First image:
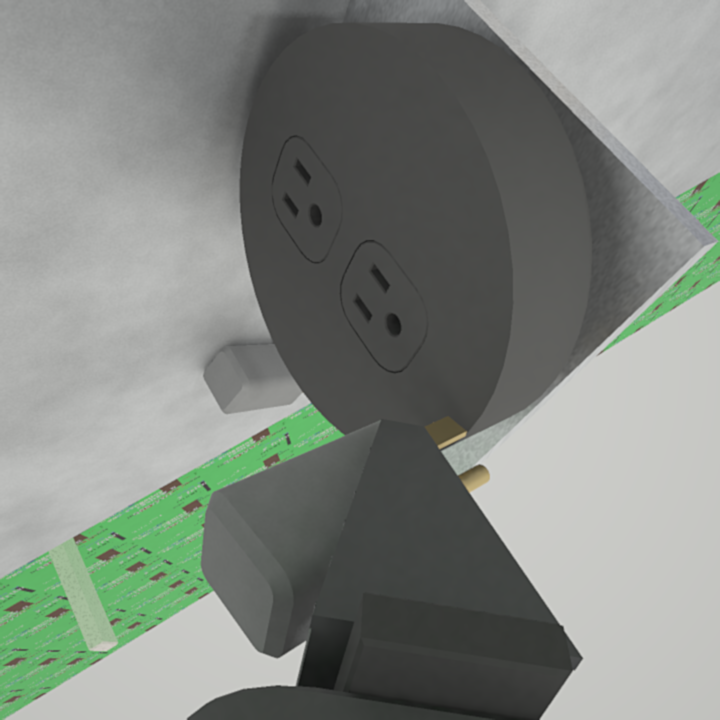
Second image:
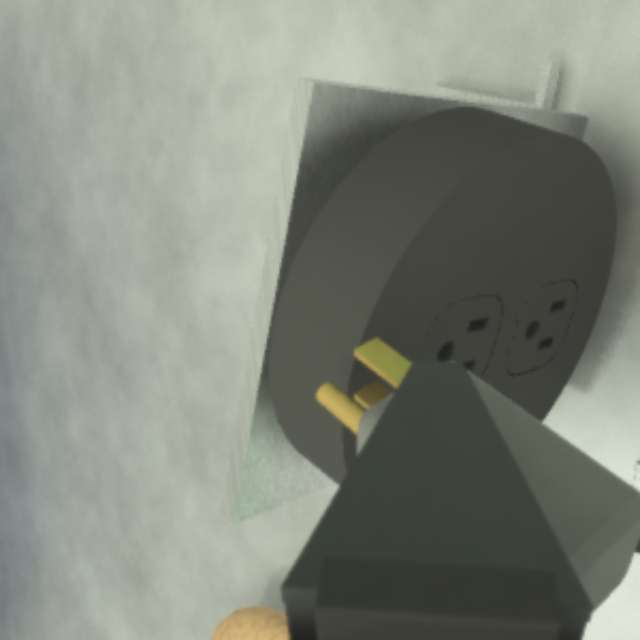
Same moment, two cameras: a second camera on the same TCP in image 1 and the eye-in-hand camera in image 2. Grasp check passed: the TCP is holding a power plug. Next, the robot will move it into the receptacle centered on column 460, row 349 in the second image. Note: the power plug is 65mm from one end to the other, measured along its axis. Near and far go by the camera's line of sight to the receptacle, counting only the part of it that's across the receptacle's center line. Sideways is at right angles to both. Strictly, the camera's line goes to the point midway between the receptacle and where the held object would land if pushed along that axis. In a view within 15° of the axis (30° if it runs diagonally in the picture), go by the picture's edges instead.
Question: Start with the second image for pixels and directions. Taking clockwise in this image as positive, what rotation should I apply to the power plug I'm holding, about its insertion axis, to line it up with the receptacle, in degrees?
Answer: +19.1°
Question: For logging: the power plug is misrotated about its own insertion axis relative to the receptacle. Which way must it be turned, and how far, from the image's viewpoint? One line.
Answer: clockwise 19.1 degrees
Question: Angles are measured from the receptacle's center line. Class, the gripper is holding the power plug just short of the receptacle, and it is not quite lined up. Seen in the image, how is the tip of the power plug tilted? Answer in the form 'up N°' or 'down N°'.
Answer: up 3.9°
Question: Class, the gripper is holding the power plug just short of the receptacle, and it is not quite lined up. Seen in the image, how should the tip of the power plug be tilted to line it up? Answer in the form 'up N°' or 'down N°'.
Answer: down 3.9°
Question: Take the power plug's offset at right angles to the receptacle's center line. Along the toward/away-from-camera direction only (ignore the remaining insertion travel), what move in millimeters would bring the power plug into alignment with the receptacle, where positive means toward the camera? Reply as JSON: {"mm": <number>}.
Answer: {"mm": -40.4}
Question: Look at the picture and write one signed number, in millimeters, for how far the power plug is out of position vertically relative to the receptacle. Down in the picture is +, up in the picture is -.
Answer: +19.8 mm
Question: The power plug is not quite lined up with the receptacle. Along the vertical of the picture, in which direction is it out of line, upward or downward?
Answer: Downward
